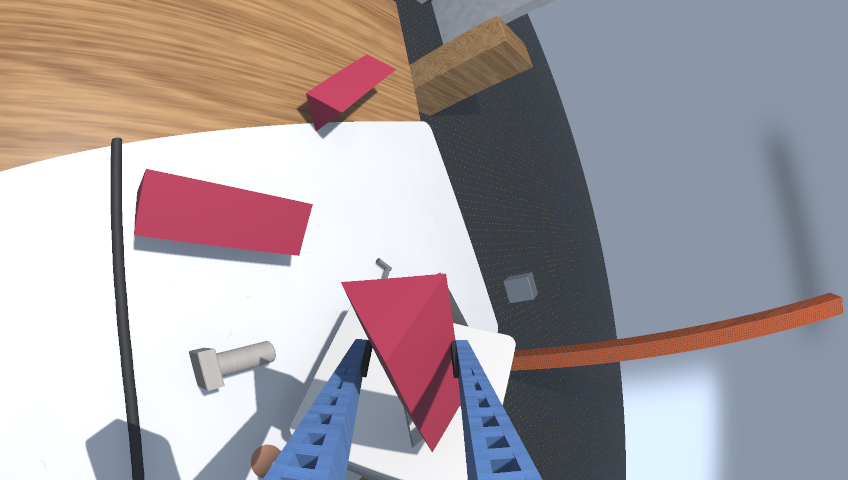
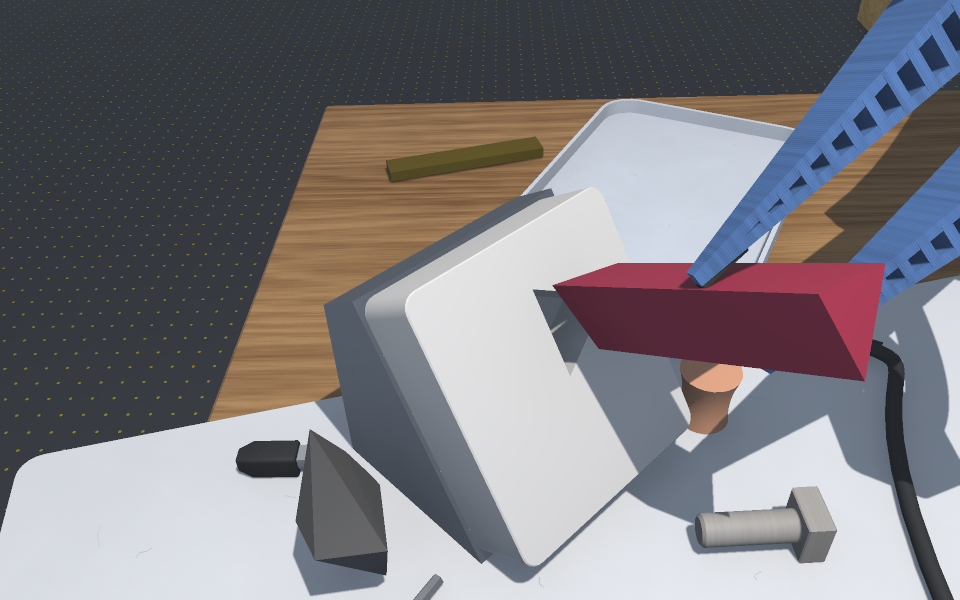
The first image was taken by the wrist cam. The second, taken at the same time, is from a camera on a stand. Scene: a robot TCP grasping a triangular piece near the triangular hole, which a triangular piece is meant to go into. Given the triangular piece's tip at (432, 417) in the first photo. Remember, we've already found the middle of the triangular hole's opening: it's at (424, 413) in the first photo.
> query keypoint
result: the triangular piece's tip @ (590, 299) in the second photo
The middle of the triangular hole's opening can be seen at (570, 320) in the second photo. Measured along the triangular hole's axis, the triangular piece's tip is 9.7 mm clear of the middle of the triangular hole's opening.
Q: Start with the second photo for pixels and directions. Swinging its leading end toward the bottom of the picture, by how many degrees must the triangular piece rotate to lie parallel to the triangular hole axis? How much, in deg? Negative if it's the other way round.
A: 5
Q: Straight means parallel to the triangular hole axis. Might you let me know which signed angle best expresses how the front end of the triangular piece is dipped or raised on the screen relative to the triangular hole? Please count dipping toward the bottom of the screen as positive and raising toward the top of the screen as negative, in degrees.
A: -5°
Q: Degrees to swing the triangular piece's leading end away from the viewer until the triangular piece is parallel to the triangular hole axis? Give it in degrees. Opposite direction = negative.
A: 1
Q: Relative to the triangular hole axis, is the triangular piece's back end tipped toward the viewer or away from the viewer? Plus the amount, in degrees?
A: 1° away
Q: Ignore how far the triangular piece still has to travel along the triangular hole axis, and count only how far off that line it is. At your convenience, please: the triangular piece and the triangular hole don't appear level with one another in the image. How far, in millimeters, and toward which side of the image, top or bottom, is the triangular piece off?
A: Toward the top, 7 mm
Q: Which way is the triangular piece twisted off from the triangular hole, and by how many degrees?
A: Counterclockwise, 18°
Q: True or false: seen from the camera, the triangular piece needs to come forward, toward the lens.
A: True
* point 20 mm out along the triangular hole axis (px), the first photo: (421, 401)
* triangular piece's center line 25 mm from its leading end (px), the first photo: (425, 399)
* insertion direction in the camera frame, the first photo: [0.06, 0.69, 0.72]
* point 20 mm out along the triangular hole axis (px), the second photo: (609, 318)
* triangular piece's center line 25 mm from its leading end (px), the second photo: (644, 301)
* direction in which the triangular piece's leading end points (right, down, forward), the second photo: [-0.58, -0.04, 0.81]
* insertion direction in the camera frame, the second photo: [-0.57, 0.05, 0.82]
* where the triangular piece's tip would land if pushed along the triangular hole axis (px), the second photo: (571, 300)
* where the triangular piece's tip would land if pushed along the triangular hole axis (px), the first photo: (432, 422)
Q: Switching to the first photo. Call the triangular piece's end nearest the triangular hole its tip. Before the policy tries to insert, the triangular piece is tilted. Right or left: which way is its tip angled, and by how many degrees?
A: Right, 4 degrees
